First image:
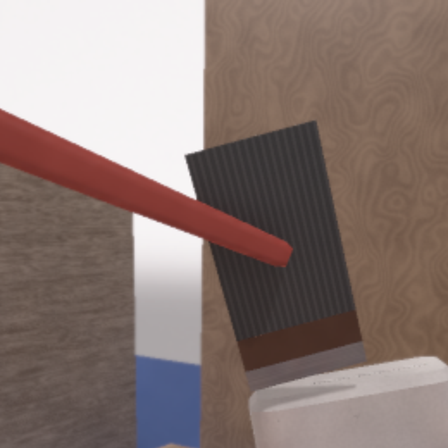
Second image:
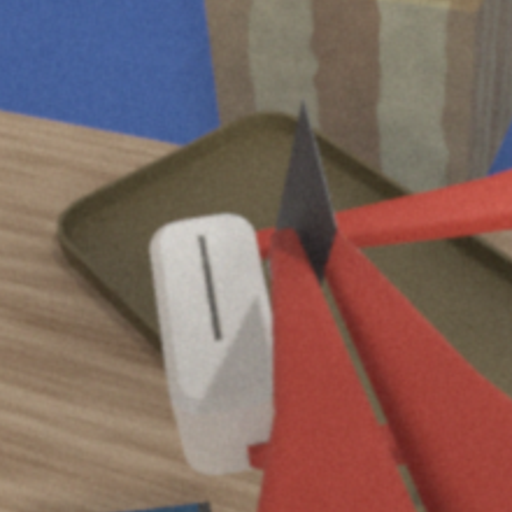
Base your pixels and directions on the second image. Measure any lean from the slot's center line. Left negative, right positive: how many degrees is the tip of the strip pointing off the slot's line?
-9°

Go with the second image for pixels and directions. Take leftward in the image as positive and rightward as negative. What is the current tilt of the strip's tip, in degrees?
9°

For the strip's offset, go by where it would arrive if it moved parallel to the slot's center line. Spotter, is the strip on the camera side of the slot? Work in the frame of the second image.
Yes

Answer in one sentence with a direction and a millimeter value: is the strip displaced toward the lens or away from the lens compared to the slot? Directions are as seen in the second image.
It is displaced 11.5 mm toward the lens.

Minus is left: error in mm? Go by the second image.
11.3 mm

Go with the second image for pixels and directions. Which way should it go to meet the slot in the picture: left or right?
Left

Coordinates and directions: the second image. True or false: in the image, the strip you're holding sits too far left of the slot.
False

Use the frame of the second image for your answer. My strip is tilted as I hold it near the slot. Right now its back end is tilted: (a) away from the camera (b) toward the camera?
b

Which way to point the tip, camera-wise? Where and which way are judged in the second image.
Toward the camera.
